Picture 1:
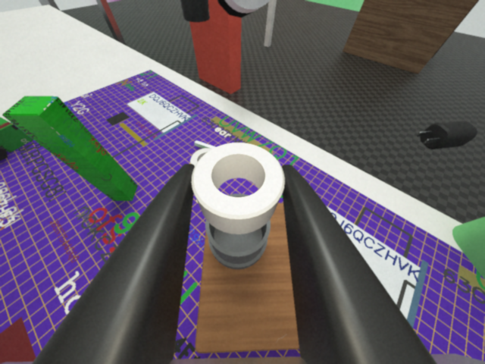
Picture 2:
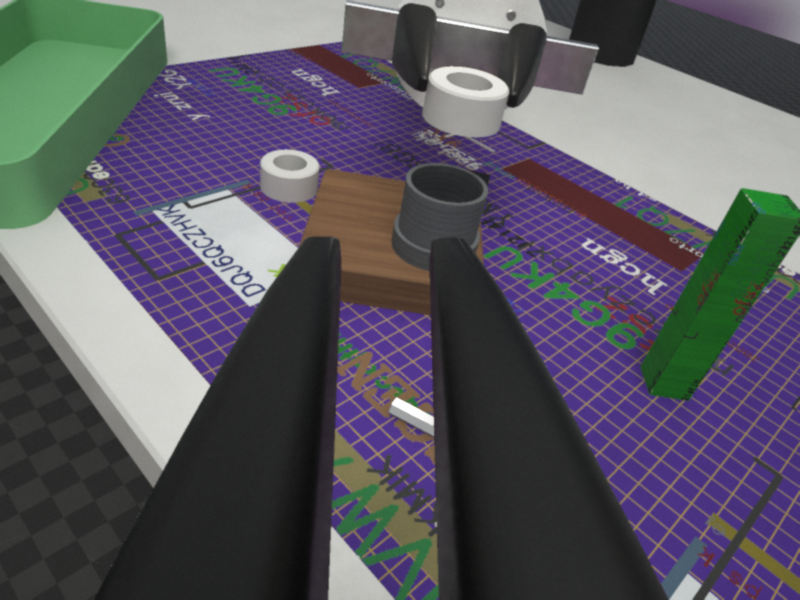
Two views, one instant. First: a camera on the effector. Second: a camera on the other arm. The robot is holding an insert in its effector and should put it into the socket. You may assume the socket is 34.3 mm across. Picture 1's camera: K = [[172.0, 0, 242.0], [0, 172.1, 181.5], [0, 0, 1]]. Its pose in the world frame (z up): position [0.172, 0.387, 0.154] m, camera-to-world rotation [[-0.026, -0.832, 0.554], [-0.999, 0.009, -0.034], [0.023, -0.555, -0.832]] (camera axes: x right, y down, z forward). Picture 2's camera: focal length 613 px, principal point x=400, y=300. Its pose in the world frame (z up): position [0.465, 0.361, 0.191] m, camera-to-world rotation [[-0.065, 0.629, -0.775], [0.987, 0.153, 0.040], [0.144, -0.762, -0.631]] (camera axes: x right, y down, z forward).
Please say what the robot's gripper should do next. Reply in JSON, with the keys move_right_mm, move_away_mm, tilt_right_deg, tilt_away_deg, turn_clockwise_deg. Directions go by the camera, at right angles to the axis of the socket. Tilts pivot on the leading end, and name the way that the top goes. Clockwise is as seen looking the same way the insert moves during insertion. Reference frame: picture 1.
{"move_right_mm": 0.0, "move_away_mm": -0.1, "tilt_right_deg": 0, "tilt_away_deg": 0, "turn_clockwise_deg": 0}
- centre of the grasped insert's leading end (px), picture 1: x=238, y=196
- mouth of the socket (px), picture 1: x=238, y=221
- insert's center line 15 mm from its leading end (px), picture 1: x=238, y=176
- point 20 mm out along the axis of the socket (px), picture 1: x=238, y=207
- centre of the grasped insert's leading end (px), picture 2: x=461, y=119
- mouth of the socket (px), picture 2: x=447, y=183
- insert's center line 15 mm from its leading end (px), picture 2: x=468, y=85
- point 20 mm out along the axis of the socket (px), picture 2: x=455, y=143
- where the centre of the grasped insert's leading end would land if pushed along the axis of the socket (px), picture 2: x=447, y=183
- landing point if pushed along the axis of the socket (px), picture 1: x=238, y=221
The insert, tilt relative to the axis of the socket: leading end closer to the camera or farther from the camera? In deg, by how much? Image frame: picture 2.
0 degrees
